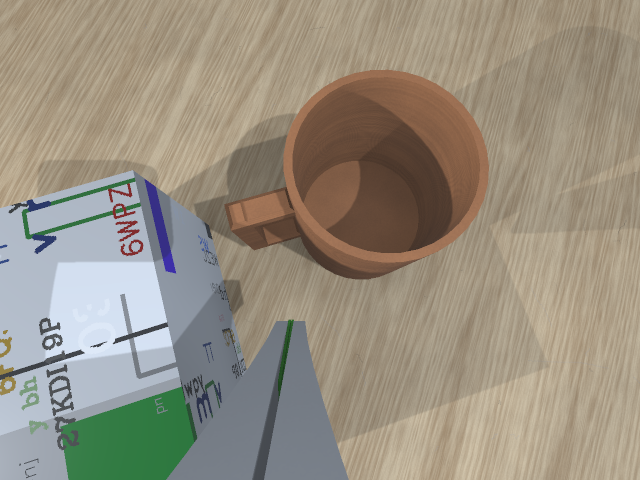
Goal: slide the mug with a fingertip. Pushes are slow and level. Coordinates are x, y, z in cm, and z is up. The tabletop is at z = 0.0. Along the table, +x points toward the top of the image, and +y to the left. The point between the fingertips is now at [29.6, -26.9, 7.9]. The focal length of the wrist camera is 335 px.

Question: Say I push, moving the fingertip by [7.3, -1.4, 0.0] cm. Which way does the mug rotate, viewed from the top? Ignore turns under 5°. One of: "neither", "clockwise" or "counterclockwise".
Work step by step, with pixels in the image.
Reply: The push goes from [291, 334] to [328, 153].
In the image, it goes mostly up.
The center of mass is at [357, 202]. Projected to the push's height, it's at [369, 171].
The push's line passes left of the center of mass.
Pushing up, left of the center of mass, turns it clockwise.
Answer: clockwise

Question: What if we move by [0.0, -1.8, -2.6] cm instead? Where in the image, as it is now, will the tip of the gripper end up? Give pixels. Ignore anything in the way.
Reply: [335, 329]

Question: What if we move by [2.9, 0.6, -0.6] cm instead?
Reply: [279, 259]

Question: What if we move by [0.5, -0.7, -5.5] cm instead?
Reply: [312, 315]

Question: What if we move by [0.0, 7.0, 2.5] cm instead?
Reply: [52, 341]
